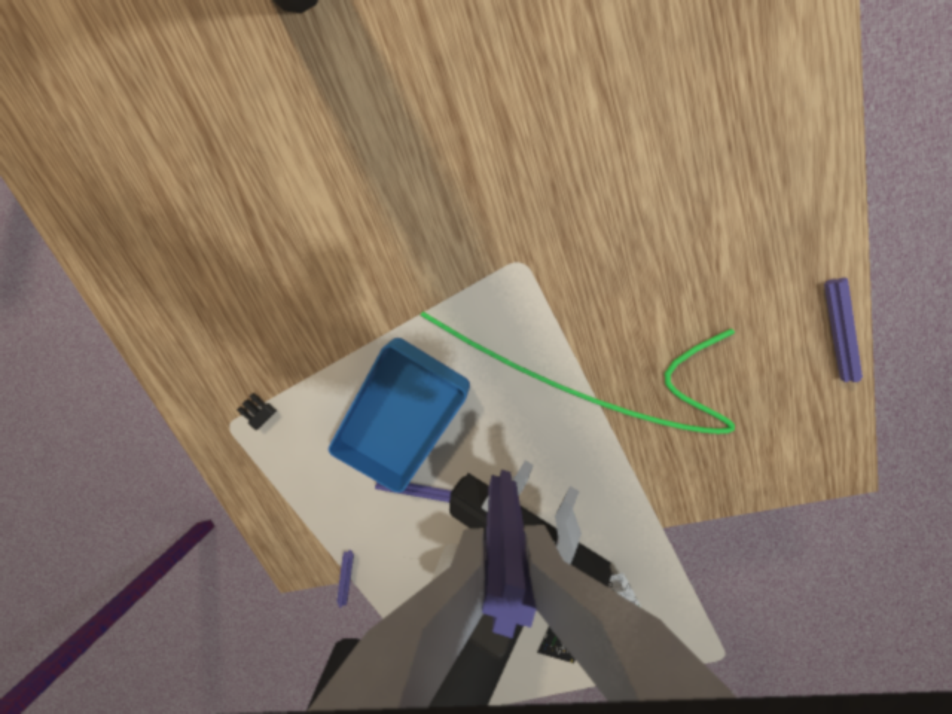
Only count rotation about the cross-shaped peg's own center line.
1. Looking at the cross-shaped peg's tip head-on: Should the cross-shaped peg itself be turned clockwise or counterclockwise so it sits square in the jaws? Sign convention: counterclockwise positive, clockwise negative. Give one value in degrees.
-19
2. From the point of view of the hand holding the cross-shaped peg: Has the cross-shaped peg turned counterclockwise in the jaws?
no
